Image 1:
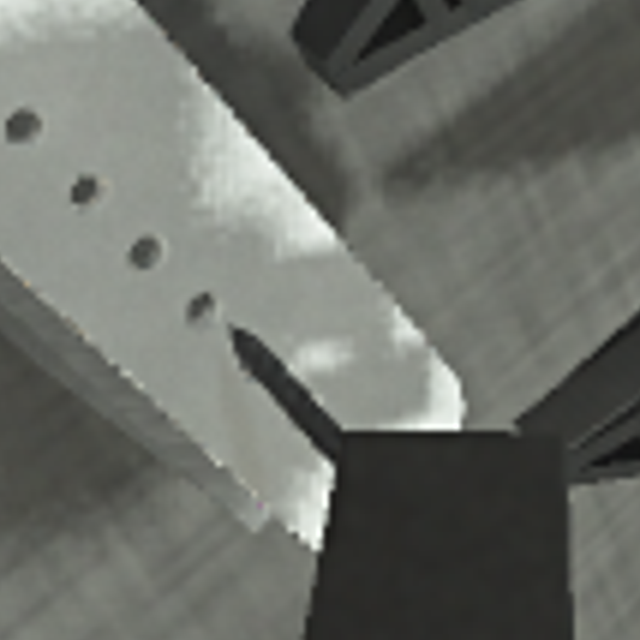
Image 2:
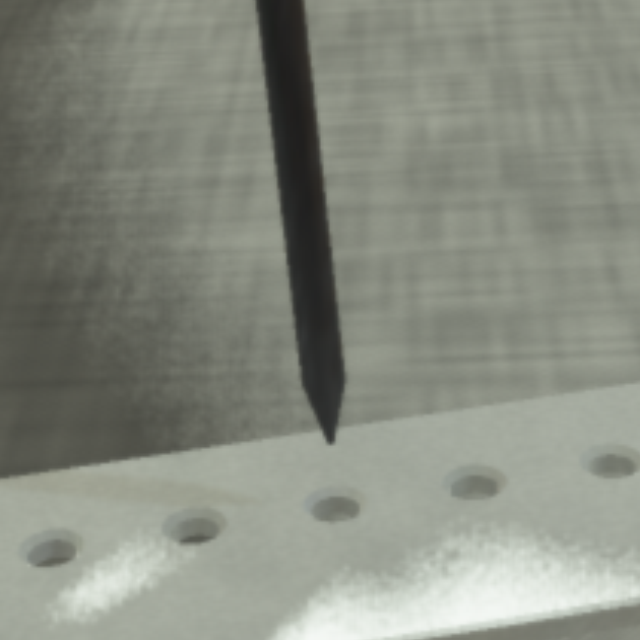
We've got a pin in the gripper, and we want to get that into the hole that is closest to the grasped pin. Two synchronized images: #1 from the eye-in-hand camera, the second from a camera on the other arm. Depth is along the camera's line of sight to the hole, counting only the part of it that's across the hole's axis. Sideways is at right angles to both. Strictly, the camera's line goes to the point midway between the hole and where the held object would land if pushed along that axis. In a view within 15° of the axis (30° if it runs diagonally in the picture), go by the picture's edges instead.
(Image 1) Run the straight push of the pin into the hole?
Not yet. Swing the pin's rear end 9° toward the top of the picture, pivoting on its tip. Then slide it straight in.
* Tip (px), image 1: (230, 326)
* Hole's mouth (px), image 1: (204, 310)
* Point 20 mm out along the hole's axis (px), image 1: (296, 370)
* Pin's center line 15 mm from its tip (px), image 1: (285, 389)
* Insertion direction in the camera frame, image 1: [-0.69, -0.30, 0.66]
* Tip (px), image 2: (330, 443)
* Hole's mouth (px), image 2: (335, 503)
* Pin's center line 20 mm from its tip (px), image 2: (302, 196)
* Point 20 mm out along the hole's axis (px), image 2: (318, 281)
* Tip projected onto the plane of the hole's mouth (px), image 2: (335, 504)
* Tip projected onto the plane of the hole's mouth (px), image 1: (205, 310)
